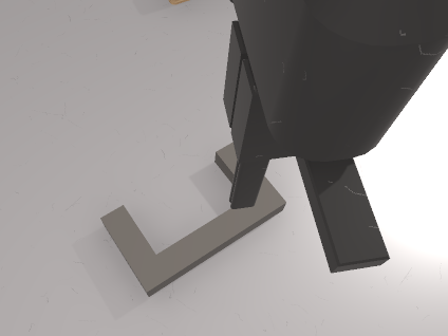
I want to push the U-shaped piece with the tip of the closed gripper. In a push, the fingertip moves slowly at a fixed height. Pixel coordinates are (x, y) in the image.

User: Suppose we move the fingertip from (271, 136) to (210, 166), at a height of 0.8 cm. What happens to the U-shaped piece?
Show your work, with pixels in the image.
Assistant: In the image, it goes mostly left.
The center of mass is at (201, 223).
The push's line passes above the center of mass.
Pushing left, above the center of mass, turns it counterclockwise.
Answer: It slides, and turns counterclockwise by about 15° (seen from above).
